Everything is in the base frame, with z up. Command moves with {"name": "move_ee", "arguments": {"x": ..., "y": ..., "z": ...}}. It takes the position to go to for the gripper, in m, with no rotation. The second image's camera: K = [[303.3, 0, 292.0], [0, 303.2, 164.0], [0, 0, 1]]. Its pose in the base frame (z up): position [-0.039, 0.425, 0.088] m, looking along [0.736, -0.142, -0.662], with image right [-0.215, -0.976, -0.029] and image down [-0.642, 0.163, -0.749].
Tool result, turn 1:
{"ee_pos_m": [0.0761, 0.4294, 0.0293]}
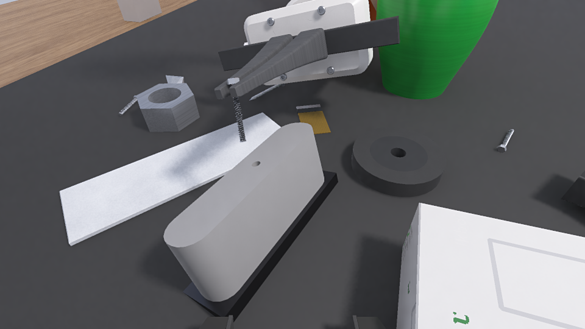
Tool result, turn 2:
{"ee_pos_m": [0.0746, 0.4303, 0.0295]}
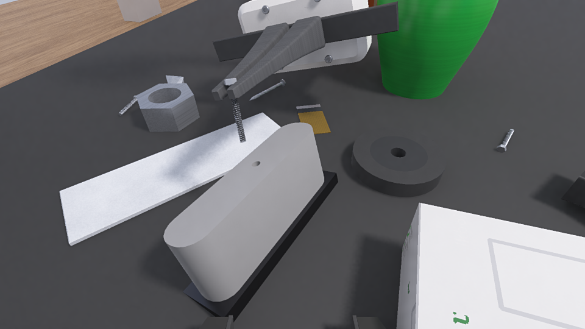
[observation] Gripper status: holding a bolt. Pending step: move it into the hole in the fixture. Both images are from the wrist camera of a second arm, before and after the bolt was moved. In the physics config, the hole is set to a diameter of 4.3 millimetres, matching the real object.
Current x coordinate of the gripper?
0.0746 m
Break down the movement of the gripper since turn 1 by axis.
[-0.0015, 0.0009, 0.0002]
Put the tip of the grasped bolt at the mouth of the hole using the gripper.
{"name": "move_ee", "arguments": {"x": 0.0748, "y": 0.4261, "z": 0.0155}}
